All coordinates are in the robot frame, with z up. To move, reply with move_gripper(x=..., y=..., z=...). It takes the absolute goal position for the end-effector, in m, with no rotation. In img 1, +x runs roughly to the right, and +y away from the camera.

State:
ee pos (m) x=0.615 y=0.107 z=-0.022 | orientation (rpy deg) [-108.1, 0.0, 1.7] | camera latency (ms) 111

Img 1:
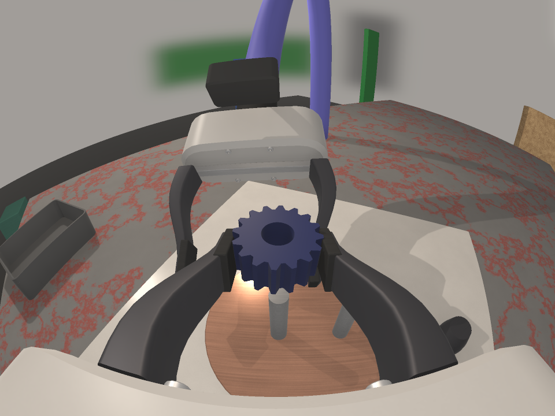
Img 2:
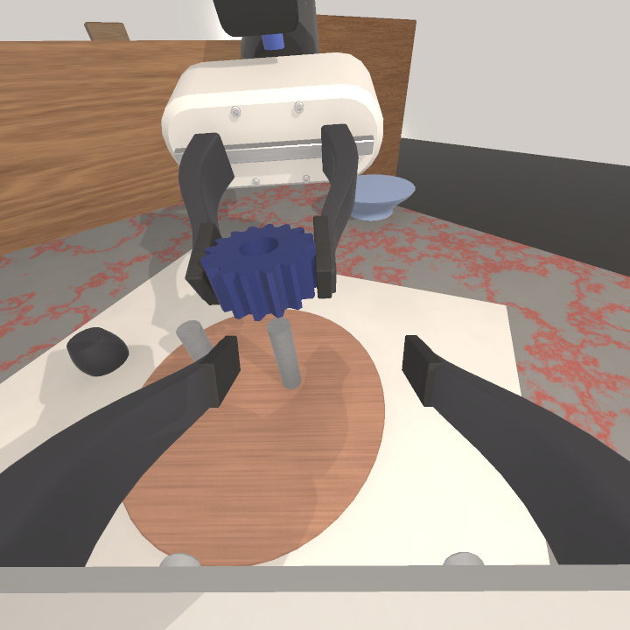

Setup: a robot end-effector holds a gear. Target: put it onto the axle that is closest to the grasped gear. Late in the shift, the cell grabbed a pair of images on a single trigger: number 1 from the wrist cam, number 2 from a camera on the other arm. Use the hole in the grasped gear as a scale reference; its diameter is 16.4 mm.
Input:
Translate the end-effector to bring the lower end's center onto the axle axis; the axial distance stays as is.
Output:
move_gripper(x=0.616, y=0.103, z=-0.022)
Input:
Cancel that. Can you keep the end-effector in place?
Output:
move_gripper(x=0.615, y=0.107, z=-0.022)
